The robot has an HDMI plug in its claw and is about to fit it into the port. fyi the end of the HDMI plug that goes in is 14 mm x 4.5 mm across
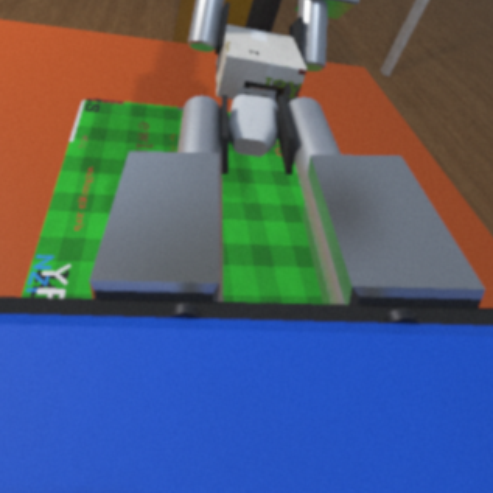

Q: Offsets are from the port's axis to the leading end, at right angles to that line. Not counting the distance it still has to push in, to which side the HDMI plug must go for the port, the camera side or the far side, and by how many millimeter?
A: To the far side, 1.7 mm.

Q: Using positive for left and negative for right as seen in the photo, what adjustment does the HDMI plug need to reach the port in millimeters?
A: -2.8 mm

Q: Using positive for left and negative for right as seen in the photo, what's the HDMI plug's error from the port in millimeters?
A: +2.8 mm

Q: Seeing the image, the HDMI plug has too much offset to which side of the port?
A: The left

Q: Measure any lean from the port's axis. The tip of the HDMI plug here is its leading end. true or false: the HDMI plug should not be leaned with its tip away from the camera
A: true

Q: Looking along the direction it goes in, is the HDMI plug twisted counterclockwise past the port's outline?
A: Yes.

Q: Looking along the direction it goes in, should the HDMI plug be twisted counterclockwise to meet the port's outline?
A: No.

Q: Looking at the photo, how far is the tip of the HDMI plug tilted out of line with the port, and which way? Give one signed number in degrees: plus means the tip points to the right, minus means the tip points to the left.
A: 9°
